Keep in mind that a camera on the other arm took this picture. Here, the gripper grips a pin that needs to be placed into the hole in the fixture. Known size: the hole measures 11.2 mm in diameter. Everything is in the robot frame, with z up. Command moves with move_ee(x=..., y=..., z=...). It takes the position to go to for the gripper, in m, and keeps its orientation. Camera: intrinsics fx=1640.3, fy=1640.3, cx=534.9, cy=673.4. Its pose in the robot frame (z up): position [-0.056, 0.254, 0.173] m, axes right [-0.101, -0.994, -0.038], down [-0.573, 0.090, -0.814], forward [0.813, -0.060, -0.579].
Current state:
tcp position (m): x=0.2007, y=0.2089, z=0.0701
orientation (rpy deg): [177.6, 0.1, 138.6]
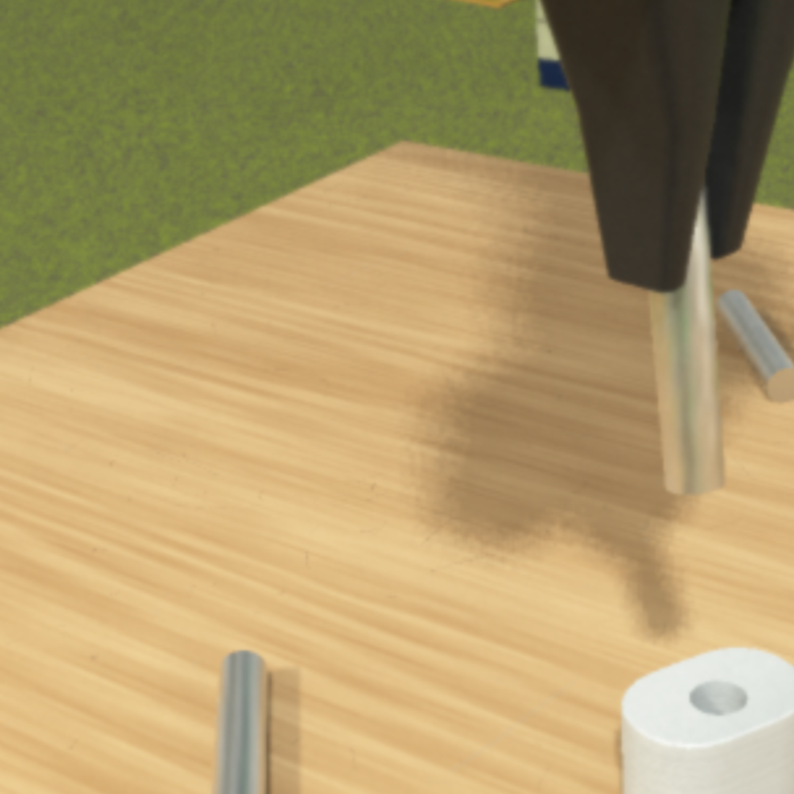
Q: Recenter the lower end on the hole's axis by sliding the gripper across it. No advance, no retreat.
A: move_ee(x=0.1989, y=0.2040, z=0.0701)
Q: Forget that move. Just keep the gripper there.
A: move_ee(x=0.2007, y=0.2089, z=0.0701)
